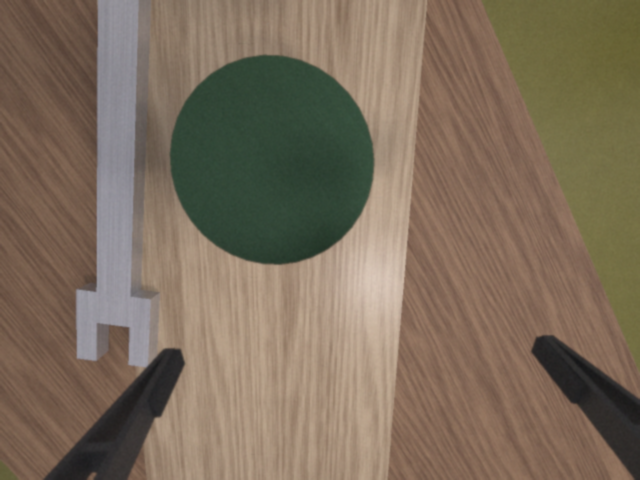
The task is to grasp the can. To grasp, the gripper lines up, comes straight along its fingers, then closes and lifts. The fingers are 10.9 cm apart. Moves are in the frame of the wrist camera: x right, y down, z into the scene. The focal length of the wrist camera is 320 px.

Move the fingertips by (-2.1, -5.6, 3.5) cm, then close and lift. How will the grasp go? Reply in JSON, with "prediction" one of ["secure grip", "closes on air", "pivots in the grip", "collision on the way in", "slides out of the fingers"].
{"prediction": "secure grip"}

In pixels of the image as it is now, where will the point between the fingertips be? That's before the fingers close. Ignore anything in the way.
(299, 187)

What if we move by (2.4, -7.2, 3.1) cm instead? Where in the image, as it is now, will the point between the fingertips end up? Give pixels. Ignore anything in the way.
(406, 148)

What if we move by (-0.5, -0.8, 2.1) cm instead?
(338, 309)

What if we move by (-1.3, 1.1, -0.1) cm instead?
(314, 384)

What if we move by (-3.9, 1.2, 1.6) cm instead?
(244, 368)
